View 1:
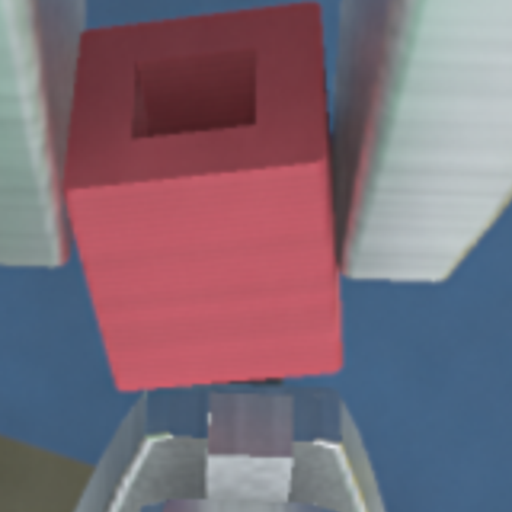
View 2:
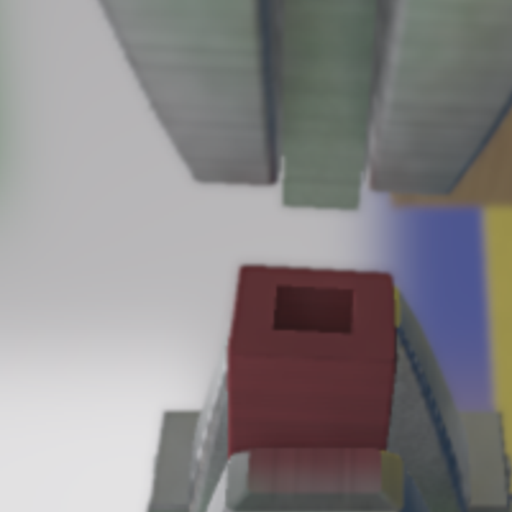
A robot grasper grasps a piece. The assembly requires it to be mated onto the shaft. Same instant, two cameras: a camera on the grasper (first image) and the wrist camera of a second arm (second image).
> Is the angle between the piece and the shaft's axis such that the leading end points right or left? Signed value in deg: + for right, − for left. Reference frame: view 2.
0
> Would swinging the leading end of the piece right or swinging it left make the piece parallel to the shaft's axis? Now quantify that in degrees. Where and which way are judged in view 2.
0°
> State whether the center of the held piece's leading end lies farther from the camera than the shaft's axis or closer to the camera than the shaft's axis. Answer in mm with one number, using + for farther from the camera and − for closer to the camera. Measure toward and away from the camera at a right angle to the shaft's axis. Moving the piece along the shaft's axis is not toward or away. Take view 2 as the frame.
-2
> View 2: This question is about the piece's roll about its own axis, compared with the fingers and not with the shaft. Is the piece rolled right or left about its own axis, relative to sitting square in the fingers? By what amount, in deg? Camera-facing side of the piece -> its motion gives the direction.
0°
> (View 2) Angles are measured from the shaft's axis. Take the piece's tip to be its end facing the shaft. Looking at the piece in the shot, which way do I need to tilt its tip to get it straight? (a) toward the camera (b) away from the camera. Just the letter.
a
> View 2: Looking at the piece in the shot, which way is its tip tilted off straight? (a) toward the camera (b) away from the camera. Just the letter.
b
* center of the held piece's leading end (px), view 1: (229, 304)
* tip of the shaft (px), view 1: (250, 424)
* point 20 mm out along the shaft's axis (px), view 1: (268, 210)
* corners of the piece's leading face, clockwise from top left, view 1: (128, 240), (336, 218), (343, 374), (116, 394)
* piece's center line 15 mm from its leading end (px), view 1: (198, 115)
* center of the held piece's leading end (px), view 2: (314, 309)
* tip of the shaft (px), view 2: (321, 184)
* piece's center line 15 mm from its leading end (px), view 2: (308, 433)
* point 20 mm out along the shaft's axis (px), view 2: (314, 352)
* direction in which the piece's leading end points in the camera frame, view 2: [0.06, -0.70, -0.71]
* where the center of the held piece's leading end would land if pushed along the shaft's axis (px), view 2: (319, 201)
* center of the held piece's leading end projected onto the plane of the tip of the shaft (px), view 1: (222, 425)
